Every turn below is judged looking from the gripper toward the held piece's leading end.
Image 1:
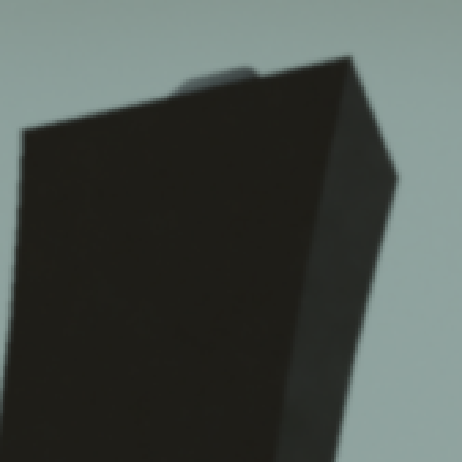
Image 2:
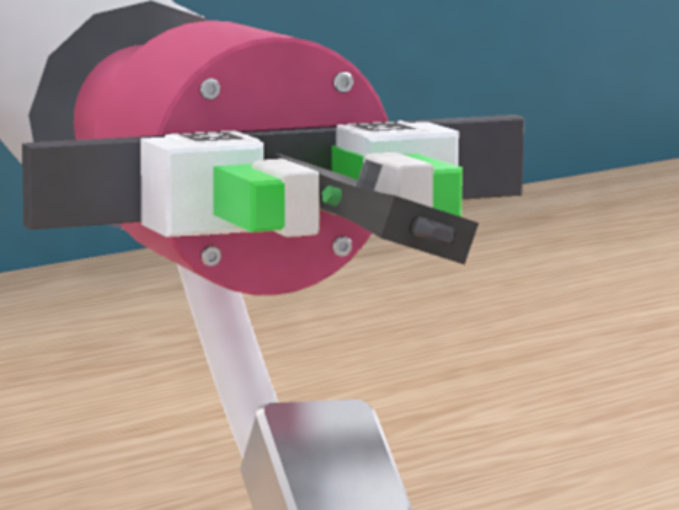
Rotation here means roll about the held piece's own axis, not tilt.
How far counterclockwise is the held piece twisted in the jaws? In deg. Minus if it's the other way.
20

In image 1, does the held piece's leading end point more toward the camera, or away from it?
away

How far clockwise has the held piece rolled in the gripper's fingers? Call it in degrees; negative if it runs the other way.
-20
